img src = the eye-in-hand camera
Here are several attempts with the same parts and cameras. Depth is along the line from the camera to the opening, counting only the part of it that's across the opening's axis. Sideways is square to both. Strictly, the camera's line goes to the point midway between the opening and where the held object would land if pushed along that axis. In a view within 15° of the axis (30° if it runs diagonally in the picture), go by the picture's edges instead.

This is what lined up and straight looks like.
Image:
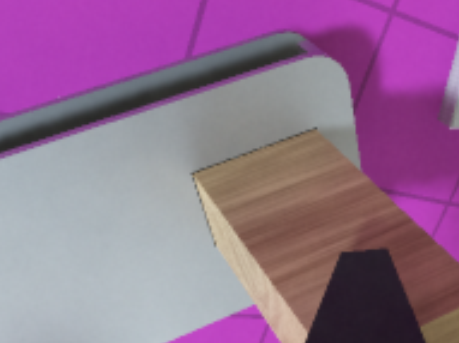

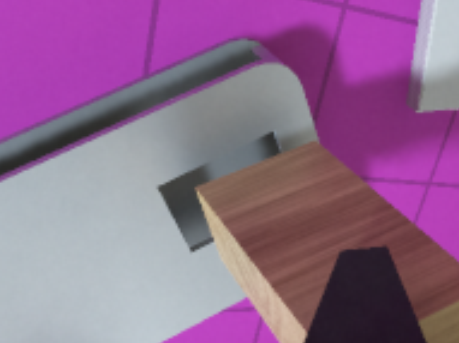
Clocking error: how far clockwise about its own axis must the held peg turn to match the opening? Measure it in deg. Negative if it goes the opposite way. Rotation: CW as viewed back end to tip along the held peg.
-5
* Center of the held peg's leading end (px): [267, 200]
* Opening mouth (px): [232, 193]
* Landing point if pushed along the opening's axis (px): [252, 182]
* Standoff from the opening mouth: 10 mm
